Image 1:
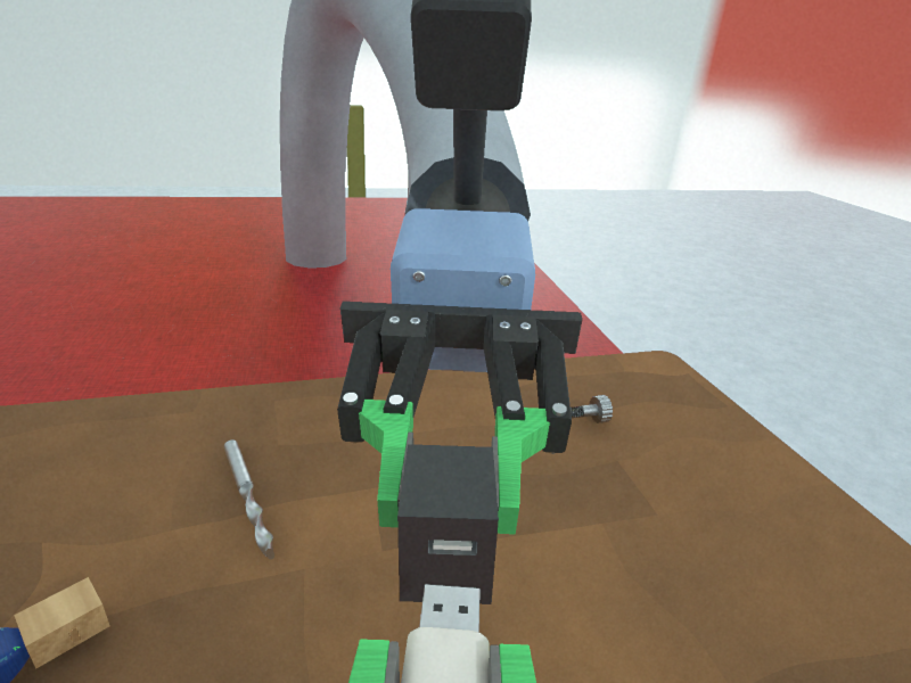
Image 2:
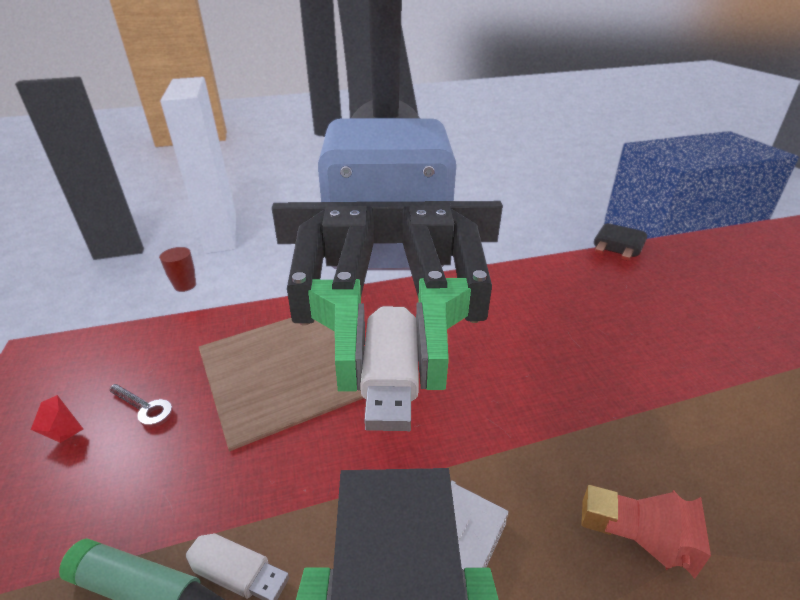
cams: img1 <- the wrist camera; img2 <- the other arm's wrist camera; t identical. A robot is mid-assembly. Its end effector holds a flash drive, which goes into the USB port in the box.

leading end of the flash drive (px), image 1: (452, 592)
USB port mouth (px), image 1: (452, 547)
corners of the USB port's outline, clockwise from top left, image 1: (428, 539), (477, 541), (476, 555), (427, 553)
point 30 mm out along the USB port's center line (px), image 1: (450, 664)
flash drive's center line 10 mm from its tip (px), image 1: (448, 634)
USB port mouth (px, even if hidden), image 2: (389, 493)
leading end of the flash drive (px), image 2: (387, 425)
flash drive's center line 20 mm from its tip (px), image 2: (390, 370)
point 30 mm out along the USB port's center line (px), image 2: (387, 396)
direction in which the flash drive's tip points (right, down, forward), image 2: [-0.02, 0.59, -0.80]
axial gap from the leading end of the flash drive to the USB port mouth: 17 mm
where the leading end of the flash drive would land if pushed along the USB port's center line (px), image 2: (388, 483)
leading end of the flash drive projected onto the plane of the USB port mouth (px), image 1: (453, 535)

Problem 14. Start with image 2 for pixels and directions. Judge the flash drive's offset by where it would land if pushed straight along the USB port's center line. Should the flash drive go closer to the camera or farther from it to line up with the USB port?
Farther

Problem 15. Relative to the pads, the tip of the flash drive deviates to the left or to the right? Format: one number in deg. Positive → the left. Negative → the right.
3

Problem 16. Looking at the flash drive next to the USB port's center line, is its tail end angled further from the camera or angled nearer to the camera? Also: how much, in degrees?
0 degrees

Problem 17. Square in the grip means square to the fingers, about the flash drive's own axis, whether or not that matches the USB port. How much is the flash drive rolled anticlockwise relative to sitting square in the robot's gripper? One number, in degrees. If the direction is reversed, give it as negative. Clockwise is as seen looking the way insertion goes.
0

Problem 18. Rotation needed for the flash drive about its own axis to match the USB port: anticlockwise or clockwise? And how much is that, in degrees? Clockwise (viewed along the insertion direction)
0 degrees
